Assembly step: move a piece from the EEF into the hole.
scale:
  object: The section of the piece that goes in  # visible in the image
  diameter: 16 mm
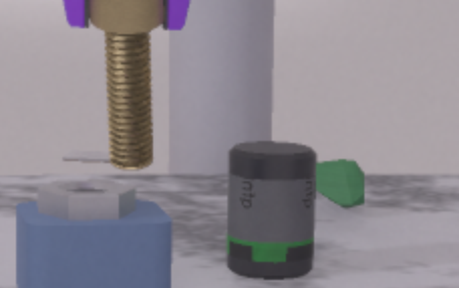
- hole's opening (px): (87, 187)
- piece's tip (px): (131, 161)
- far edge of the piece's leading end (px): (131, 152)
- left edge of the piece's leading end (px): (110, 161)
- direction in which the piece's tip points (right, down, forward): [-0.05, 0.86, 0.52]
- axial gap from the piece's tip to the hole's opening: 10 mm
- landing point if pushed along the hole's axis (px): (131, 187)
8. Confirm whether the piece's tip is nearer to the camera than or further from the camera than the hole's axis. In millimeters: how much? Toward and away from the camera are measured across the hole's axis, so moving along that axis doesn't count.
Hard to tell from this view: probably between 8 mm nearer and 9 mm further. A closer look or another angle would help.
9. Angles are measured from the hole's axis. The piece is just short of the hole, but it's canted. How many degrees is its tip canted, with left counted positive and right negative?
-2.1°
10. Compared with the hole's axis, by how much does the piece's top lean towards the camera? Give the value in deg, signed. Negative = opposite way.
+17.3
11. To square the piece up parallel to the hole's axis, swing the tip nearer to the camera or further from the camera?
nearer
